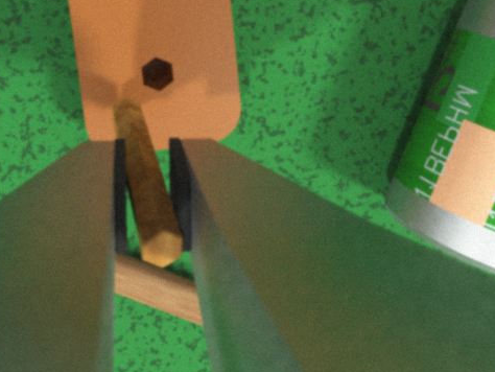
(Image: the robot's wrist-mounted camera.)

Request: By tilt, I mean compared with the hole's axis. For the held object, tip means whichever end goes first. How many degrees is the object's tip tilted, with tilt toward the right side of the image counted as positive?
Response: -3°

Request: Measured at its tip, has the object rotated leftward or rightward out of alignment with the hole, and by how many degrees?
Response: Leftward, 3°

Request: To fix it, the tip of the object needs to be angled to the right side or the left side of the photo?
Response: It needs to be angled to the right side.

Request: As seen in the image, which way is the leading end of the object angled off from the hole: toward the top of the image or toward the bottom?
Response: top

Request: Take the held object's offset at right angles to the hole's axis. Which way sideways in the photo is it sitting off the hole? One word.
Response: left

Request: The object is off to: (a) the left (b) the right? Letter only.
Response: a

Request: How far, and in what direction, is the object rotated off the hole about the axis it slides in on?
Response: 6 degrees clockwise

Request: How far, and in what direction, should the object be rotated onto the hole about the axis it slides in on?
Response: 6 degrees counterclockwise

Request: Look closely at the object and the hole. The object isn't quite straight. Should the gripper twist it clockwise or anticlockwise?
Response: anticlockwise

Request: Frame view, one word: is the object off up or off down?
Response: down

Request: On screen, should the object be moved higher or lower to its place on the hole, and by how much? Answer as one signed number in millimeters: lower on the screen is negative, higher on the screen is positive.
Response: +7 mm
